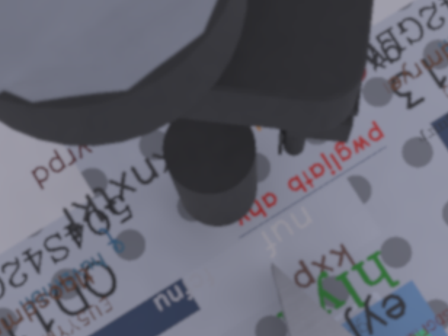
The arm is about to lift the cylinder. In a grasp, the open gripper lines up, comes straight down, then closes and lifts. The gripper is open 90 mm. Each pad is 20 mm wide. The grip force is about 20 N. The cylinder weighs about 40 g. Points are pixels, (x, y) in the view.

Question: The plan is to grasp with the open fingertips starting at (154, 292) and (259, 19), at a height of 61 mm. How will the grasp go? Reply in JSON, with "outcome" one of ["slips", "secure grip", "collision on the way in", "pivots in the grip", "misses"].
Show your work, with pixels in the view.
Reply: Way in: clear.
The fingers overlap it by 13 mm from their tips.
Width at the pads: 27 mm
Once gripped, the pads press on it head-on.
Weight: about 40 g
Center of mass: (214, 169), 1 mm horizontally from the middle of where it's gripped
The pads can hold that.
Answer: {"outcome": "secure grip"}
